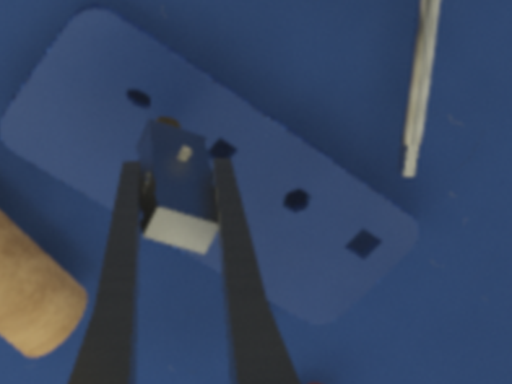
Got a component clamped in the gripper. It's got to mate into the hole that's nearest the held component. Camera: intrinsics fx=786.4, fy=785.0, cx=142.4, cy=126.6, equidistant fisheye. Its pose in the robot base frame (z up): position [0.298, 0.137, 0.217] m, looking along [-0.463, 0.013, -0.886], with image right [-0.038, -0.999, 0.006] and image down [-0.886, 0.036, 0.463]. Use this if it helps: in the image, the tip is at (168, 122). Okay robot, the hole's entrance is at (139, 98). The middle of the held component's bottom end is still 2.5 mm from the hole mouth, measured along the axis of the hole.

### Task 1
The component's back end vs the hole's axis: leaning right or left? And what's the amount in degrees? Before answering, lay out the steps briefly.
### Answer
Tip at (168, 122)
30 mm back along its center line: (177, 192)
If it were straight, that would be at (173, 187)
The difference has a component of 3.9 px right
At about 4.72 px/mm, that's 3.9 / 4.72 = 0.8 mm
Its back end leans asin(0.8 / 30) = 2° that way, so its tip points left
=> 2 degrees right
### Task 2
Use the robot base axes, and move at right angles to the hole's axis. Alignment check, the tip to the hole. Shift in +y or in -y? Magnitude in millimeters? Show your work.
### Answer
Move right ≈ -6.9 mm, along [0.00, -1.00, 0.00]
Move away from the camera ≈ -5.4 mm, along [-1.00, 0.00, 0.00]
y: -6.9 × -1.0 + -5.4 × 0.0 = 6.9 mm
=> 6.9 mm +y
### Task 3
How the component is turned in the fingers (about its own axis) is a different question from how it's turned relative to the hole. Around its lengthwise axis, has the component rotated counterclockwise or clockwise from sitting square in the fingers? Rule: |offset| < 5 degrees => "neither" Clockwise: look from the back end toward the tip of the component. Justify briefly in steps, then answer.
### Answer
Across its tip, its midline runs from (156, 118) to (179, 125)
Square in the fingers, that would run from (155, 122) to (180, 121)
So it's rolled about 24° clockwise
=> Clockwise
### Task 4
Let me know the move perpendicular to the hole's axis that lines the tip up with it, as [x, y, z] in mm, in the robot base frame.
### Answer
[5.4, 6.9, 0.0]
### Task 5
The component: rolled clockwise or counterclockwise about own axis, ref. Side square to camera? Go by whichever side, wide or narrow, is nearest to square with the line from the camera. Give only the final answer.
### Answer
Clockwise
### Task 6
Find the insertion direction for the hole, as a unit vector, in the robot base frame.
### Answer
[0.00, 0.00, -1.00]
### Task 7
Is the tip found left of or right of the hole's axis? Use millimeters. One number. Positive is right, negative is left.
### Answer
6.9
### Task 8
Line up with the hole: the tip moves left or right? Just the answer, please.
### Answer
Left
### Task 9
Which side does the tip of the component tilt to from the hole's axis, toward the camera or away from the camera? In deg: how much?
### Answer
3 degrees toward
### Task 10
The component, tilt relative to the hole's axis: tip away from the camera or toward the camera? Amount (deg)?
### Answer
3 degrees toward
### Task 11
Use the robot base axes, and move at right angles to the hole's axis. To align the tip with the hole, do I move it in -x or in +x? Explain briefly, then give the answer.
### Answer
Move right ≈ -6.9 mm, along [0.00, -1.00, 0.00]
Move away from the camera ≈ -5.4 mm, along [-1.00, 0.00, 0.00]
x: -6.9 × 0.0 + -5.4 × -1.0 = 5.4 mm
=> +x
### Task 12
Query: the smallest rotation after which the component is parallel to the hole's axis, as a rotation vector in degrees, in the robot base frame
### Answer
[-2, 3, 0]
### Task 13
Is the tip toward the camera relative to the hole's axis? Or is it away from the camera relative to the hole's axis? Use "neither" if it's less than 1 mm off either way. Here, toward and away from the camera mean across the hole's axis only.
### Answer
Away
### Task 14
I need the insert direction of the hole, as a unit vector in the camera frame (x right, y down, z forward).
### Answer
[-0.01, -0.46, 0.89]
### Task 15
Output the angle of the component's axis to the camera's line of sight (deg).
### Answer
30
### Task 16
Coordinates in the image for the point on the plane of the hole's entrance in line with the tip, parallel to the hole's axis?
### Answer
(167, 117)
